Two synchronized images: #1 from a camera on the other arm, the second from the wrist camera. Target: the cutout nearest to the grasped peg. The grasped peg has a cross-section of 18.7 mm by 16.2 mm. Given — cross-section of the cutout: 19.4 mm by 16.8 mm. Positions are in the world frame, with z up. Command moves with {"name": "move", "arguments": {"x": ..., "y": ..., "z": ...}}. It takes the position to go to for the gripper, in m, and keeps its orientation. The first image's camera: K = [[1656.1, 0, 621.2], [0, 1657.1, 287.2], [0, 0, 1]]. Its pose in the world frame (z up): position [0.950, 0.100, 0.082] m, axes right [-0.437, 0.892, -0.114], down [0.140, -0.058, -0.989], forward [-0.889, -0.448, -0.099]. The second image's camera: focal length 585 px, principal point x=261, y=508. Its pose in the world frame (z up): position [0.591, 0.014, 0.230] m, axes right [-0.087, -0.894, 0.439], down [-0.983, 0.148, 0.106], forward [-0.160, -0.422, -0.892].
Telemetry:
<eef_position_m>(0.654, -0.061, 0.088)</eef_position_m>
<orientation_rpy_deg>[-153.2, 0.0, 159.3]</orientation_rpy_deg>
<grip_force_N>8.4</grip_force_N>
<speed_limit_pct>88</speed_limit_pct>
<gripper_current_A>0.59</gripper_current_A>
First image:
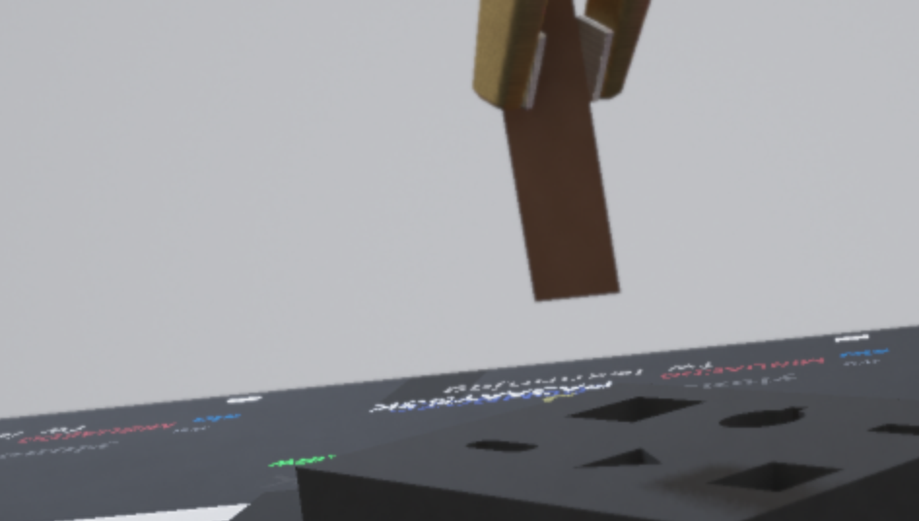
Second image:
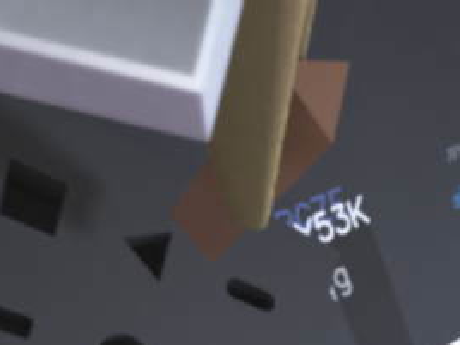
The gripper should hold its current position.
{"name": "move", "arguments": {"x": 0.654, "y": -0.061, "z": 0.088}}
